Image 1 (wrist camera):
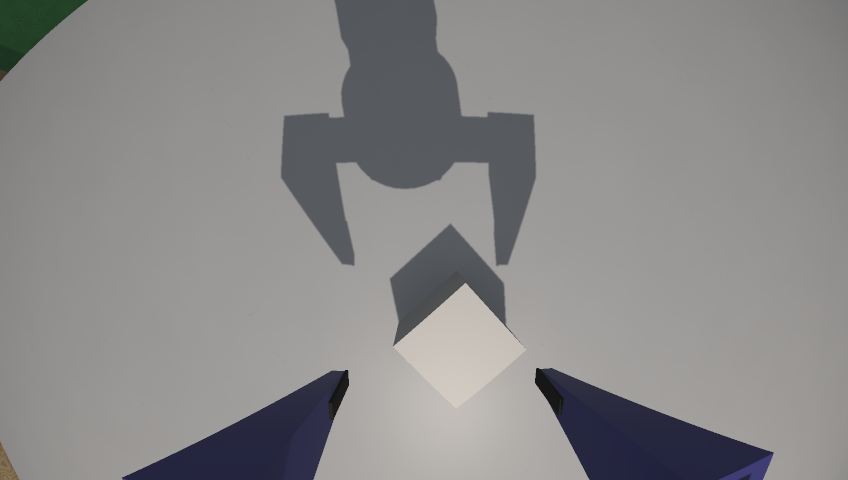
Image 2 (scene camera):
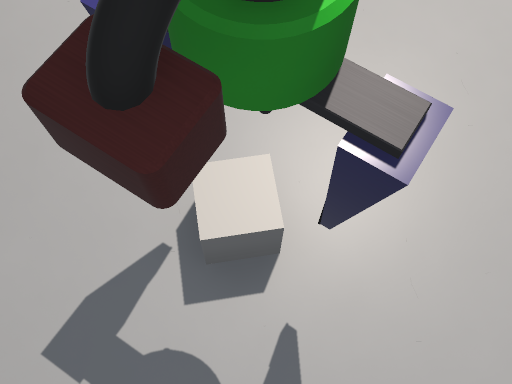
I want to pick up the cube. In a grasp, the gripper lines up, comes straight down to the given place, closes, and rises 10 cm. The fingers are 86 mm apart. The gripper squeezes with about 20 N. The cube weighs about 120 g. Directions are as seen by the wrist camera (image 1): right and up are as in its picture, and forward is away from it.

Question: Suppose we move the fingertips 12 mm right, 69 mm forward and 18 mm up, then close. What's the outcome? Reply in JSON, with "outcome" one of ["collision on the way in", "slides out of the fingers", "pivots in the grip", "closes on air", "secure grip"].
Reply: {"outcome": "slides out of the fingers"}

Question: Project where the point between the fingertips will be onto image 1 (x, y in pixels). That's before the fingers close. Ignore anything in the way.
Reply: (457, 311)
